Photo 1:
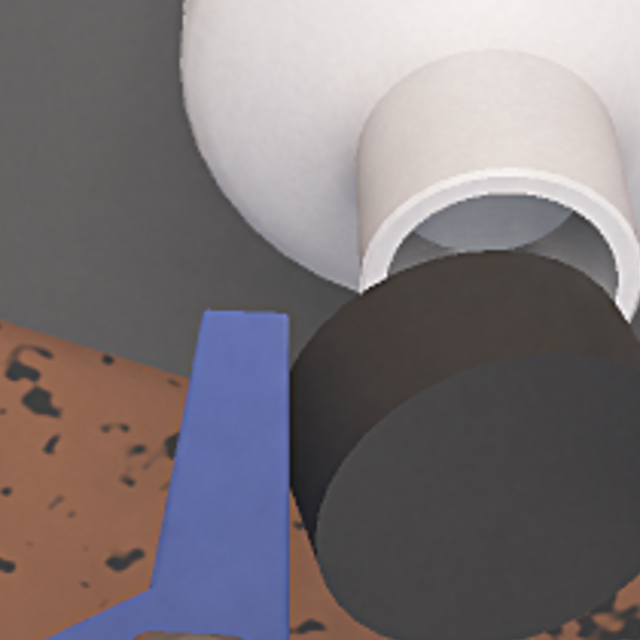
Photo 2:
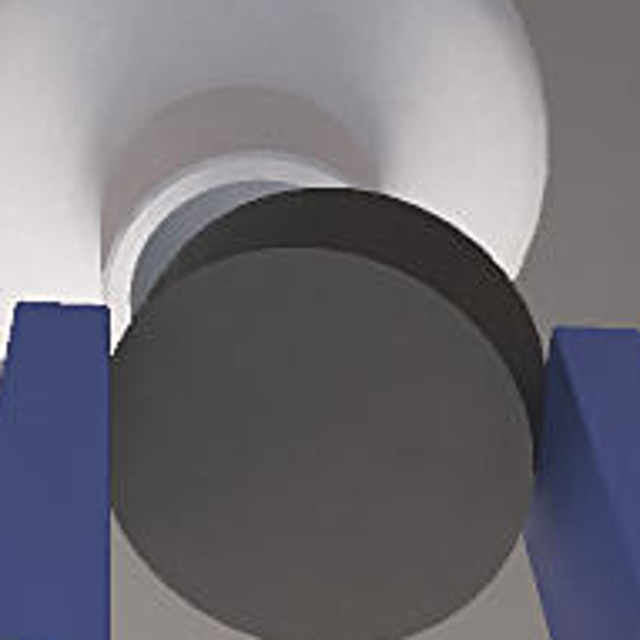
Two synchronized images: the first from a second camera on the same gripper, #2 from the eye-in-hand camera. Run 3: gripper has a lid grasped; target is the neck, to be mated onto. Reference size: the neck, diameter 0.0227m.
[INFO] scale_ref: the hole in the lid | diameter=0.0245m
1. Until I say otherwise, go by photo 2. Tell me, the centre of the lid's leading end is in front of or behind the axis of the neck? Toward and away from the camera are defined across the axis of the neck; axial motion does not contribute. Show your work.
Photo 2: leading end at (337, 379), neck at (255, 299)
Photo 1: leading end at (454, 399), neck at (501, 287)
Let g be the gap along the axis, d the offset away from photo 2's camera, and s the offset to the right in photo 2
s ≈ 4.4 mm
In photo 2 it looks 6.4 mm out along the axis: 0.36 g + 0.93 d - 0.03 s = 6.4
In photo 1 it looks 8.0 mm out along the axis: 0.61 g - 0.79 d + 0.06 s = 8.0
Solving: g = 14.5 mm, d = 1.4 mm
So: Behind
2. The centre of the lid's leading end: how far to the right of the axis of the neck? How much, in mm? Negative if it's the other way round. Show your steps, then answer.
Leading end at (337, 379), neck at (255, 299)
Gap along the axis ≈ 14.4 mm
Pushed straight on, it lands at (317, 304)
Its miss has a component of 59.4 px to the right
Scale that way ≈ 13.63 px/mm
Offset = 59.4 / 13.63 = 4.4 mm
So: 4.4
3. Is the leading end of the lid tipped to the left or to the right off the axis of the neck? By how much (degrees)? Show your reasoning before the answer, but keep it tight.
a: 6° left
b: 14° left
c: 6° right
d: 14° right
Leading end at (337, 379)
10 mm back along its center line: (313, 439)
If it were straight, that would be at (352, 440)
The difference has a component of 37.9 px to the left
At about 15.73 px/mm, that's 37.9 / 15.73 = 2.4 mm
Its back end leans asin(2.4 / 10) = 14° that way, so its leading end points to the right
So: d
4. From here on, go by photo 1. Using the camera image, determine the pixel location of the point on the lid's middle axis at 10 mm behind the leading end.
(496, 486)
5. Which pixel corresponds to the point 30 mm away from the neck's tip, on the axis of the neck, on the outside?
(532, 550)
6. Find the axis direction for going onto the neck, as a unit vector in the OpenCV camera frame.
[0.07, -0.60, 0.79]
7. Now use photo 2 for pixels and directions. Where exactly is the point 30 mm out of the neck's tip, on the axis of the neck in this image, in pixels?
(288, 472)
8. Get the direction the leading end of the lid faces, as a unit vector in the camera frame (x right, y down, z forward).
[0.30, -0.34, 0.89]
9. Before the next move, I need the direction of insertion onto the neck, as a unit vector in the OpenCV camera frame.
[0.06, -0.34, 0.94]
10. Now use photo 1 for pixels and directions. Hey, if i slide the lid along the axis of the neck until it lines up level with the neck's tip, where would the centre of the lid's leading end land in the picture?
(444, 283)
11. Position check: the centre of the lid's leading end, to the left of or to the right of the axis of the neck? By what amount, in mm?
4.5 mm left
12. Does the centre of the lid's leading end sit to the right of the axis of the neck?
No
